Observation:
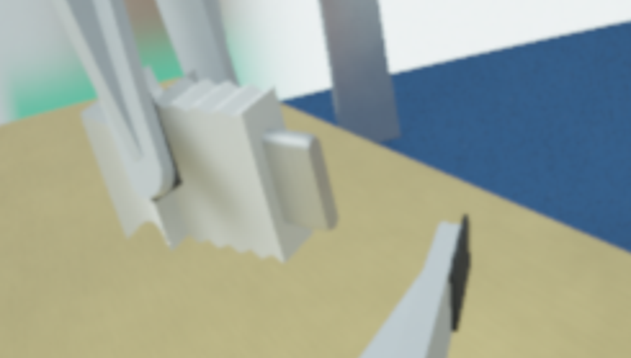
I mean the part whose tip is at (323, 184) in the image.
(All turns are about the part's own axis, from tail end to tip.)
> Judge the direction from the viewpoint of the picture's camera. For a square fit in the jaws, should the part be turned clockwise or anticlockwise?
Clockwise
